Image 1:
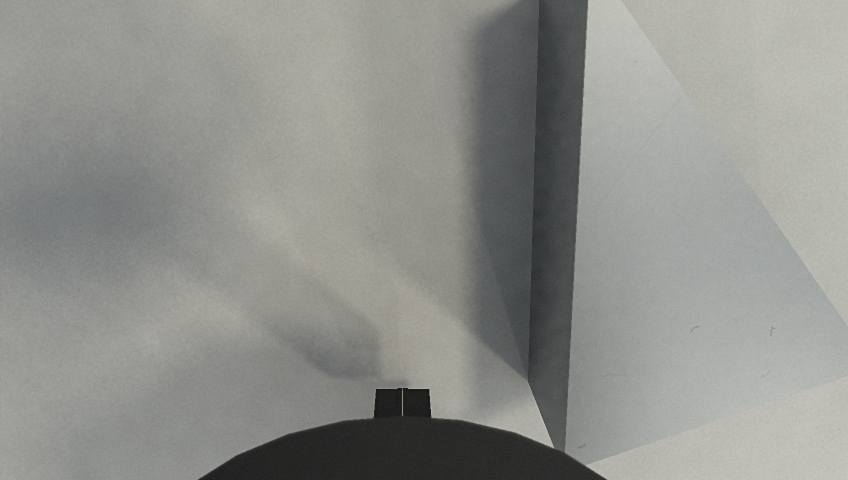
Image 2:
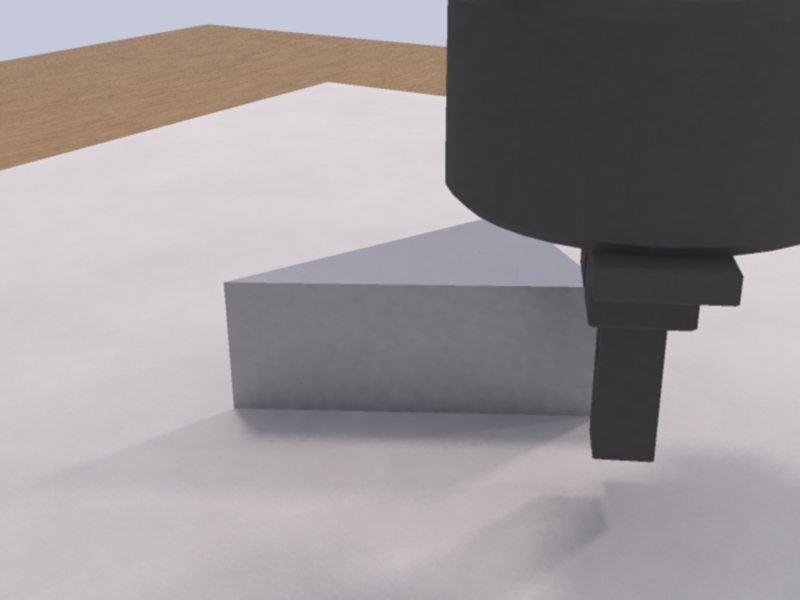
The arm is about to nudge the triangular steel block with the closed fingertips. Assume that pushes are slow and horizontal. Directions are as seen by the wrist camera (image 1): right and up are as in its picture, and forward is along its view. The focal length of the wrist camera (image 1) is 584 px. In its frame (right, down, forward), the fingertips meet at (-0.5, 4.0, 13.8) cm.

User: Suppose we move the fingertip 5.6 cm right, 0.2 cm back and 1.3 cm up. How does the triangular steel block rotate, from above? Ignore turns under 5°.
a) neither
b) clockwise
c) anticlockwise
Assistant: c

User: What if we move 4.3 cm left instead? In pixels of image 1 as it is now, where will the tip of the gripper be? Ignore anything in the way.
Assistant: (221, 411)

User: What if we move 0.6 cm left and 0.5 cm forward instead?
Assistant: (377, 407)
